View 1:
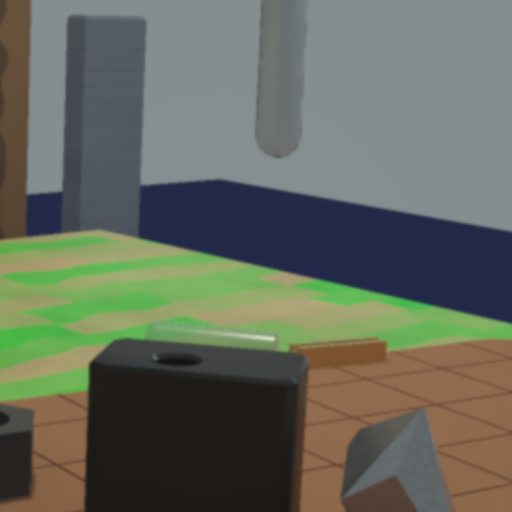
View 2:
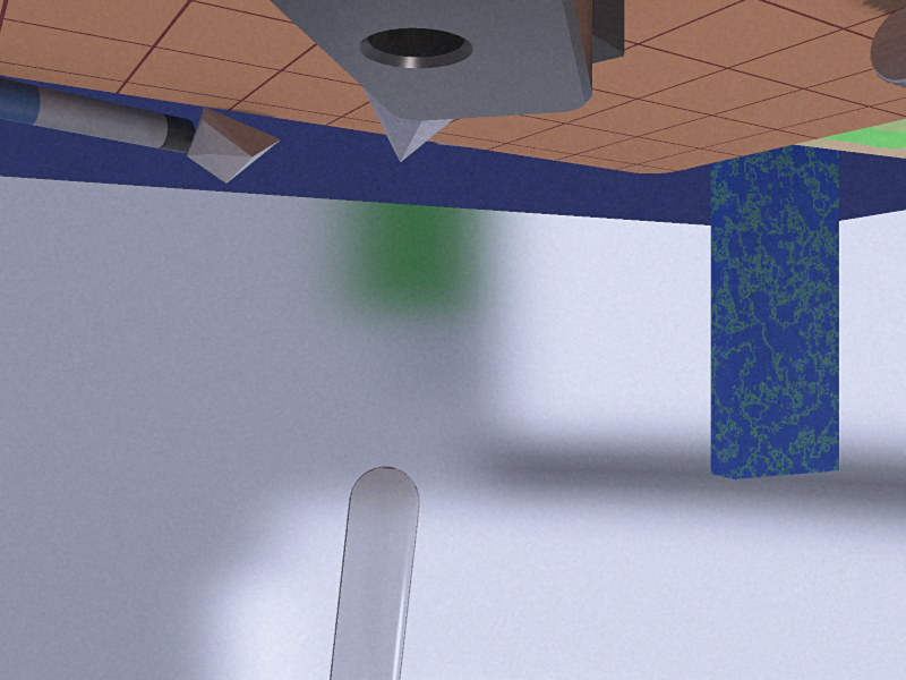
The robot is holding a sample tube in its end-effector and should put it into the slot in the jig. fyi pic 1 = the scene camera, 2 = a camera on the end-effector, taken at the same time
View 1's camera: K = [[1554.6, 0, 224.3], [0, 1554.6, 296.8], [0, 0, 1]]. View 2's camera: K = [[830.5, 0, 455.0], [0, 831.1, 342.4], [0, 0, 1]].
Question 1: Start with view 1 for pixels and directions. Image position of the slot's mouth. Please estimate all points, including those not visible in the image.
(176, 359)
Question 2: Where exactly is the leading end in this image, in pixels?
(277, 156)
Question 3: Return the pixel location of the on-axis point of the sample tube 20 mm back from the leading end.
(281, 79)
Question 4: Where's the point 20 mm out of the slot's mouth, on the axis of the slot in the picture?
(179, 288)
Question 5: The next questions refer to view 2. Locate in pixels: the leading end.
(388, 467)
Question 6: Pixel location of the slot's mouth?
(416, 49)
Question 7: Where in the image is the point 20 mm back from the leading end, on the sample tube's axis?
(375, 587)
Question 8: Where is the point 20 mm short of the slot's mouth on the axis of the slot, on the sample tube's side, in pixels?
(416, 202)
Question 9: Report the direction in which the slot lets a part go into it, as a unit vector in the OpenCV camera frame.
[0.00, -1.00, 0.00]
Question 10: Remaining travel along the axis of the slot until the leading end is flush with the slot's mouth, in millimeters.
59 mm
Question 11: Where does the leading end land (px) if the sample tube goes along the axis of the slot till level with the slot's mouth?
(388, 109)
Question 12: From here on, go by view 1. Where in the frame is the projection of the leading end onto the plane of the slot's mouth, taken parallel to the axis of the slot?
(264, 378)
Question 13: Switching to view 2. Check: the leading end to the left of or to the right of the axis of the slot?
left
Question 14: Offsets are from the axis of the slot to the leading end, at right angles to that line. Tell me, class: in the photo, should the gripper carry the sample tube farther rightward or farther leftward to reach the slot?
It should carry it farther rightward.
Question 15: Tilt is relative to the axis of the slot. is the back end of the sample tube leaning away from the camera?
yes
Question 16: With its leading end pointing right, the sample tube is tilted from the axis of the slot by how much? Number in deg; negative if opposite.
+6
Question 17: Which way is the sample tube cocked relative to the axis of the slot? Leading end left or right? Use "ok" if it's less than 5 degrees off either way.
right
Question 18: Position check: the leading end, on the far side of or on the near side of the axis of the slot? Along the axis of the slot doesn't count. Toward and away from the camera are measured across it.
far side
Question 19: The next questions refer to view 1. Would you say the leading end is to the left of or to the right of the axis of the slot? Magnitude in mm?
24 mm right
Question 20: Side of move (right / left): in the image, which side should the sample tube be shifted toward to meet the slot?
Left
